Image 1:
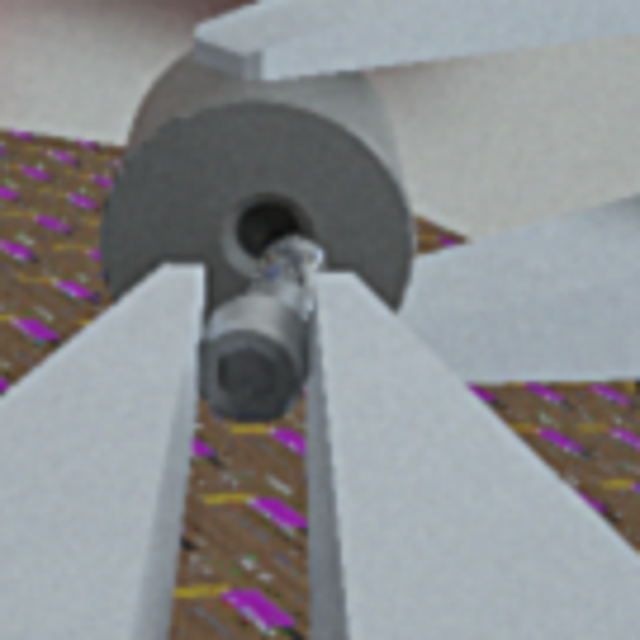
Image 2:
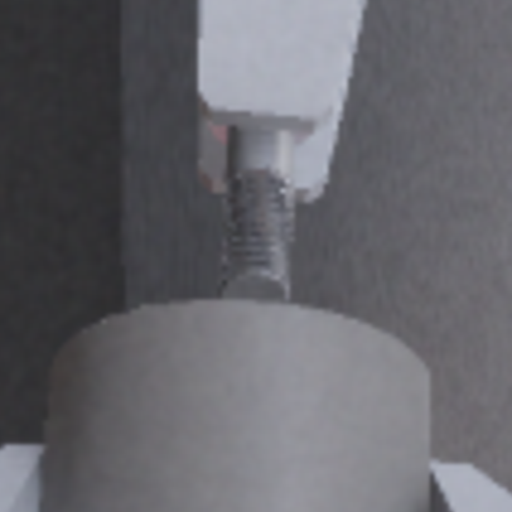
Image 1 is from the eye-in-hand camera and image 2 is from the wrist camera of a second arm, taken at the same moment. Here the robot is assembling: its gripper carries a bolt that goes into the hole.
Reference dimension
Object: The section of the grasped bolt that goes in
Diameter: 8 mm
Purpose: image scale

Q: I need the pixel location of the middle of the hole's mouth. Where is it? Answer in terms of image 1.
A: (267, 236)
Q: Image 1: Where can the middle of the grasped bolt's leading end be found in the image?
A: (294, 265)
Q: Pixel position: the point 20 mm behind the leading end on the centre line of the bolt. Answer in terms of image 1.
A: (267, 328)
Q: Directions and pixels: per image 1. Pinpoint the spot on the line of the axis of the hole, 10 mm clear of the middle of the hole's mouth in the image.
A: (266, 265)
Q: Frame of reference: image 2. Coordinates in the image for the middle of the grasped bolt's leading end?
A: (254, 295)
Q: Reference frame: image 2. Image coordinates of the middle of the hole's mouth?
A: (257, 375)
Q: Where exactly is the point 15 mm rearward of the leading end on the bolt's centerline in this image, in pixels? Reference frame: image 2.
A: (258, 187)
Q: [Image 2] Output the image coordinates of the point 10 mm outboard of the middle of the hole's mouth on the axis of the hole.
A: (261, 293)
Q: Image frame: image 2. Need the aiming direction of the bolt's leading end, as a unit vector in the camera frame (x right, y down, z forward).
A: [-0.06, 0.86, -0.50]
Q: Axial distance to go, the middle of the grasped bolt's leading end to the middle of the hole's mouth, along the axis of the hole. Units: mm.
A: 8.0 mm
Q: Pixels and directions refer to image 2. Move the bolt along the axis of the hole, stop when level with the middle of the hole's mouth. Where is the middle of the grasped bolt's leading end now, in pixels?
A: (252, 362)
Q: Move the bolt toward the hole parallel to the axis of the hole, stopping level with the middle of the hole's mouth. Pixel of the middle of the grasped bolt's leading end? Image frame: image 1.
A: (293, 243)
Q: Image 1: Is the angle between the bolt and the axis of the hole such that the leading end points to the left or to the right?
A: right
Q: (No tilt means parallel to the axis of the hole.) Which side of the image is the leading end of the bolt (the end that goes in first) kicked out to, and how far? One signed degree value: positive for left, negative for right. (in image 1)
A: -9°
